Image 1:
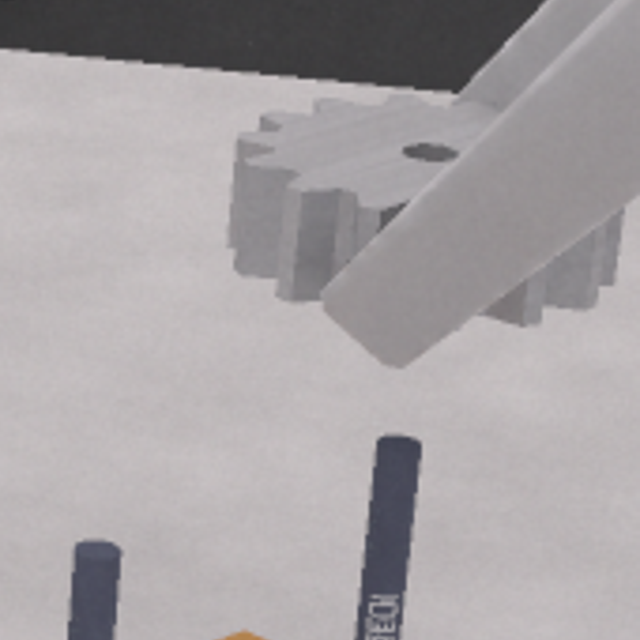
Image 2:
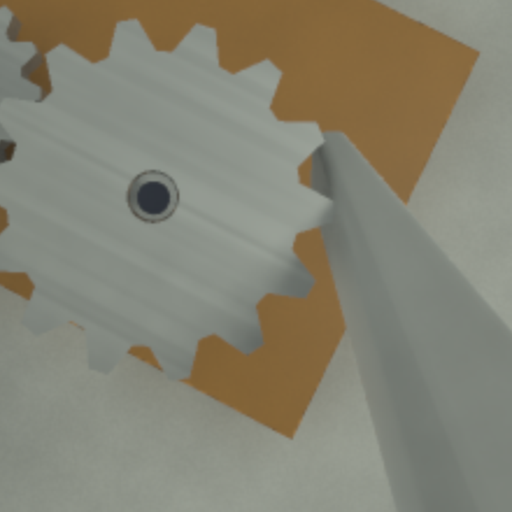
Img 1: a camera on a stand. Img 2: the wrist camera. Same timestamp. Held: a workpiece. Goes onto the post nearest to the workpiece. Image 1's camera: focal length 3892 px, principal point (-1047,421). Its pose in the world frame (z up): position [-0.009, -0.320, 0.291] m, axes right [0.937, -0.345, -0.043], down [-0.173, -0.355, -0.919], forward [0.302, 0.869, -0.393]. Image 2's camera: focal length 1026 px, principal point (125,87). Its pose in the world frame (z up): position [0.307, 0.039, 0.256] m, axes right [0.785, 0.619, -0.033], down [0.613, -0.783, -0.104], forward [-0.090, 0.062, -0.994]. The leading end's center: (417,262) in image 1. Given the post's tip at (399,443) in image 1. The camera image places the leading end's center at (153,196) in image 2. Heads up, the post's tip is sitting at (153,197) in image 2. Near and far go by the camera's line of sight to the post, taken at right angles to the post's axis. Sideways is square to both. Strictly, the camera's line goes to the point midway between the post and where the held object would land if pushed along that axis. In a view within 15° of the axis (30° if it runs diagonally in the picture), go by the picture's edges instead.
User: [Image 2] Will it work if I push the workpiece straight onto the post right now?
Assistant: Yes. It's lined up and straight, so slide it straight on.
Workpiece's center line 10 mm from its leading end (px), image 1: (426,185)
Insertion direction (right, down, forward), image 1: [0.04, 0.92, 0.39]
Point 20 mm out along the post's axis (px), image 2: (153,198)
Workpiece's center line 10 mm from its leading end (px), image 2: (152,196)
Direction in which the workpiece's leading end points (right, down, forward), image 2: [0.03, 0.10, 0.99]
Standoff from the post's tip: 24.1 mm
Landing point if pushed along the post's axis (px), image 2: (154,196)
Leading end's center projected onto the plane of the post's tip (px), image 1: (397,442)
